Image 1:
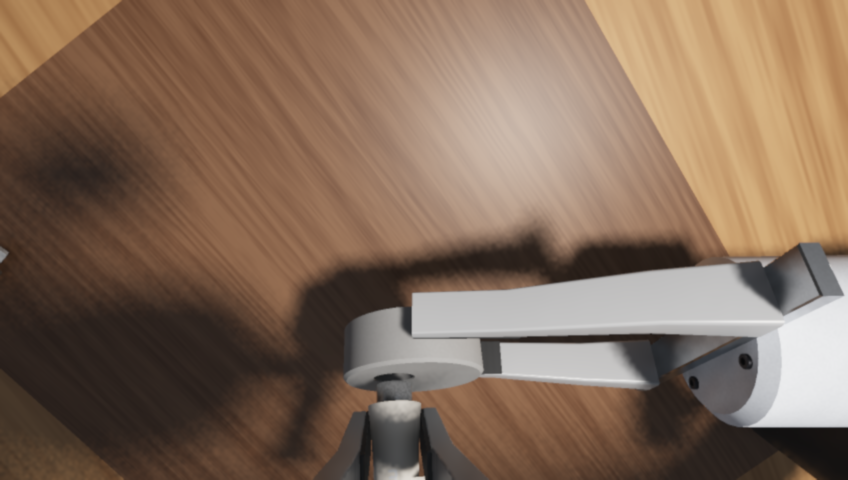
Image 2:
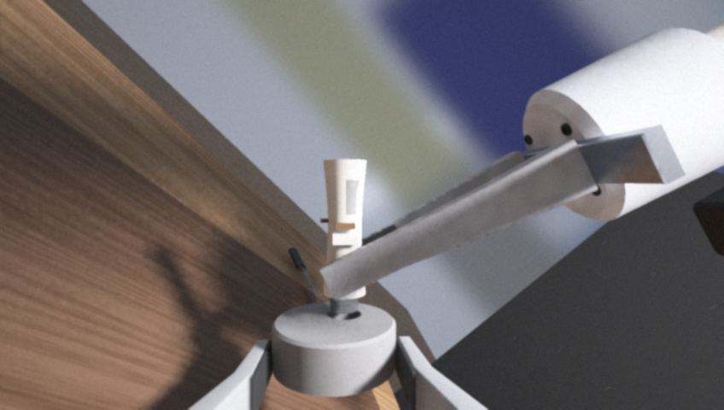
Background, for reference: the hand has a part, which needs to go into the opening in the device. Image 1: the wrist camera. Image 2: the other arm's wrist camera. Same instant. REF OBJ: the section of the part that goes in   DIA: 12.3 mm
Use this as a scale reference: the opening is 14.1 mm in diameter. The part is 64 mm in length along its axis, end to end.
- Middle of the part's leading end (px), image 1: (394, 384)
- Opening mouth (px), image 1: (393, 377)
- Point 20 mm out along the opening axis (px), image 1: (395, 439)
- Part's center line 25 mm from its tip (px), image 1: (396, 463)
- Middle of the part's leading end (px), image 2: (344, 309)
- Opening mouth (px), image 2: (344, 313)
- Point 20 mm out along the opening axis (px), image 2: (344, 268)
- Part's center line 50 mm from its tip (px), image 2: (344, 192)
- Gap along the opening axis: 2.1 mm
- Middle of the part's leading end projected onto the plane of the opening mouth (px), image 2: (344, 313)
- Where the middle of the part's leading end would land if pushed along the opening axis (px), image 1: (393, 377)
